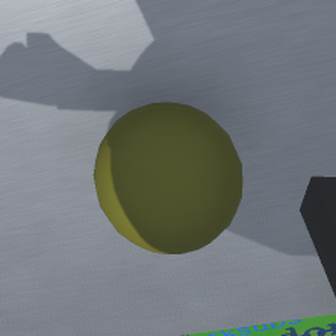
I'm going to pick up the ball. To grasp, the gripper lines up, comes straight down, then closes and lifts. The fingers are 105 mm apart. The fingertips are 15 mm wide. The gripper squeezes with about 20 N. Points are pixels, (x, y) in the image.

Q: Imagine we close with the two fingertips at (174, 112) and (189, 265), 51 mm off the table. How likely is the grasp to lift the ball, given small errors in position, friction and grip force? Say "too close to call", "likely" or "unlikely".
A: too close to call
